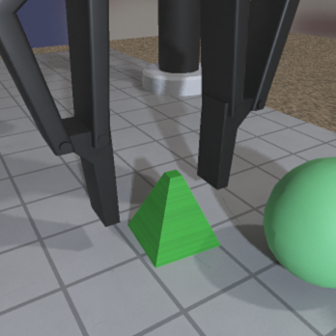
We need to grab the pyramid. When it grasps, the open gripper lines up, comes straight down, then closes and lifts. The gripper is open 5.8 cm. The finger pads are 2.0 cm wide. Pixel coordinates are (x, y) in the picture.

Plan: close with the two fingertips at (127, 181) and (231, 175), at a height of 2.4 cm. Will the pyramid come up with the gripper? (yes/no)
no
